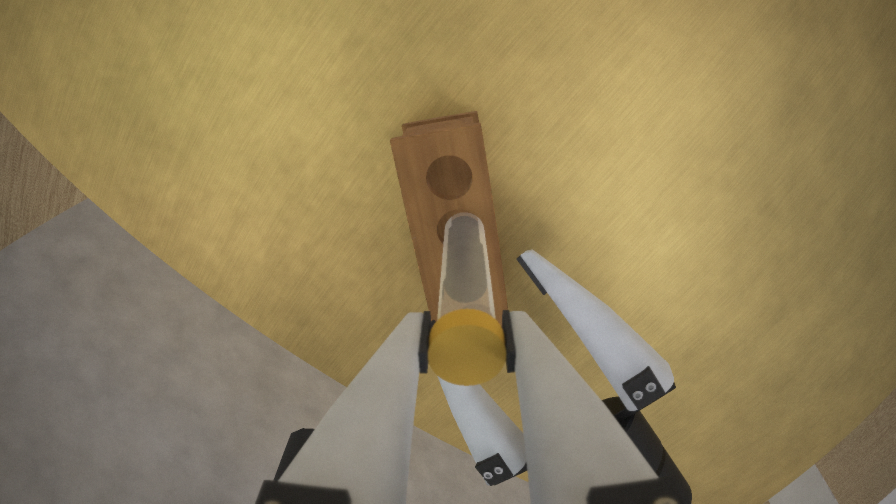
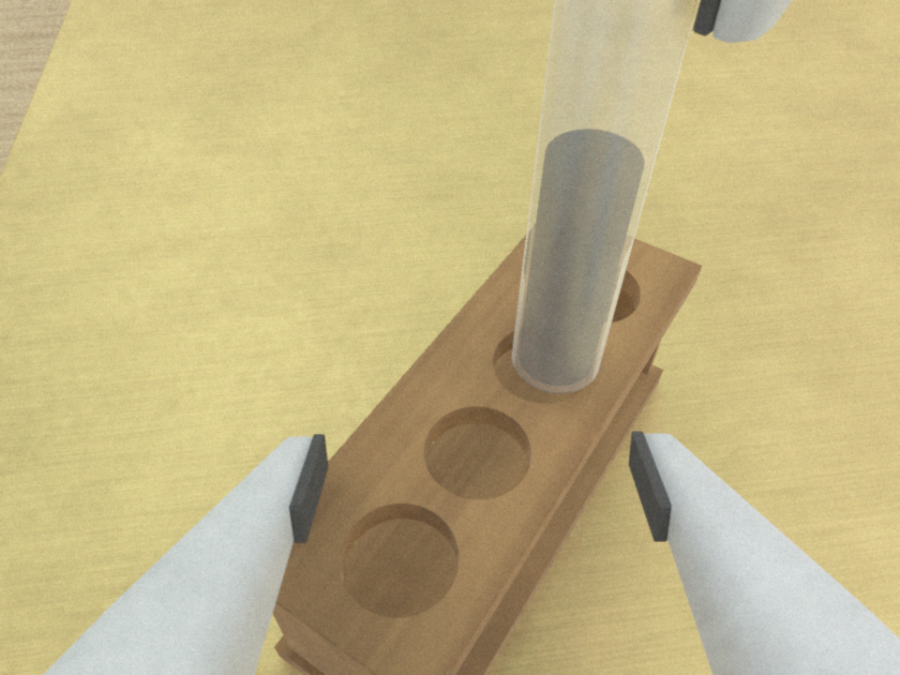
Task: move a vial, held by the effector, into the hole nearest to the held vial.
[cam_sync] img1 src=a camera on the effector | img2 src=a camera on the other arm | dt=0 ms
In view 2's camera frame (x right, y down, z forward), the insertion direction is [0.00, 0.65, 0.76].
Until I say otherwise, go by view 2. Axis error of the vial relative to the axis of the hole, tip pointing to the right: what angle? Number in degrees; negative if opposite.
0

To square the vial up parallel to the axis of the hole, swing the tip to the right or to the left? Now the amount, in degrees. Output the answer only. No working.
0°

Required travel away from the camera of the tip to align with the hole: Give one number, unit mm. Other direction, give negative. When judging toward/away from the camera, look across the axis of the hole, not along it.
0.5

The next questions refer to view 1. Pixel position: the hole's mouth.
(458, 230)

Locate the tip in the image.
(464, 230)

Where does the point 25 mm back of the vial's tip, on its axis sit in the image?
(464, 249)

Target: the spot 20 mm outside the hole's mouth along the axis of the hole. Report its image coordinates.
(458, 245)

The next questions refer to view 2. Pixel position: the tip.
(555, 360)

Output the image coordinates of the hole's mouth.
(541, 363)

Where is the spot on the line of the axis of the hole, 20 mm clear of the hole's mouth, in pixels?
(550, 309)

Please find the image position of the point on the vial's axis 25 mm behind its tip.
(568, 289)

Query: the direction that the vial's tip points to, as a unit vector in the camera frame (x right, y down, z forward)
[-0.01, 0.65, 0.76]

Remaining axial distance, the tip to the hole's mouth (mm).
2.6 mm

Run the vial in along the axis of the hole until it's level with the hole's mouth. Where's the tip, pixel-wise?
(553, 366)

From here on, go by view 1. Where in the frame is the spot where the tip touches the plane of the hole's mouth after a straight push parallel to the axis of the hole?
(464, 228)
